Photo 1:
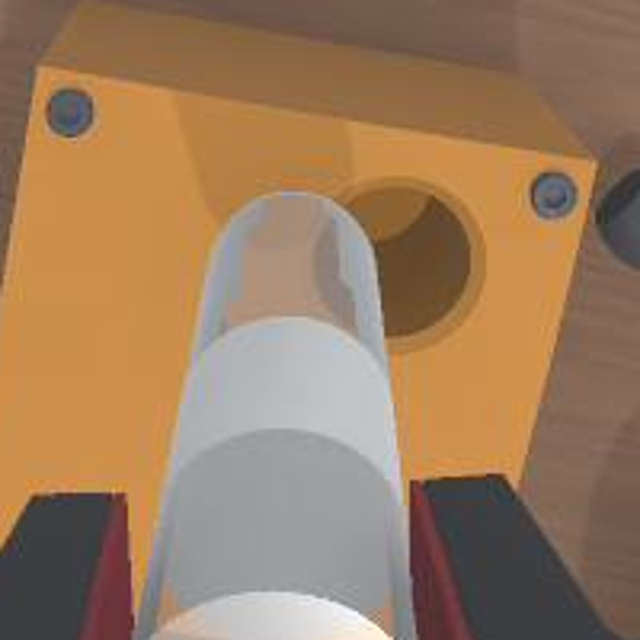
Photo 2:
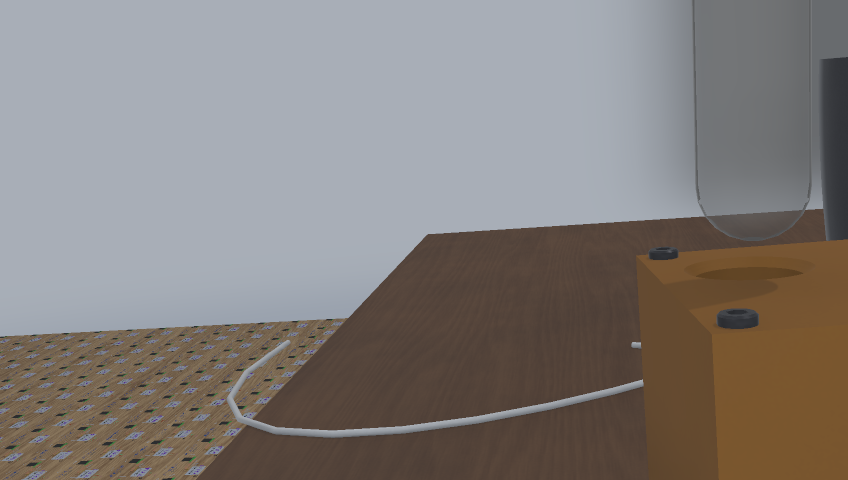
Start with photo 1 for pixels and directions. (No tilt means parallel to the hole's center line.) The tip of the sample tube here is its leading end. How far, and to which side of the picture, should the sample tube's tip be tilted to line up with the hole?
2° to the left
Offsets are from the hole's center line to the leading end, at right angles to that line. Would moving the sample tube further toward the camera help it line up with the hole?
No
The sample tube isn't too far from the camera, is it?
No, it isn't.
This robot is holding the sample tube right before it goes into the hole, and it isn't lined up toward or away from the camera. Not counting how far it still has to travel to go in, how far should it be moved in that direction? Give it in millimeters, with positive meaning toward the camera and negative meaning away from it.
-8 mm
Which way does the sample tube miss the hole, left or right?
left
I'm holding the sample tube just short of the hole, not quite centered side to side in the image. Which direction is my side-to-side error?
Leftward.
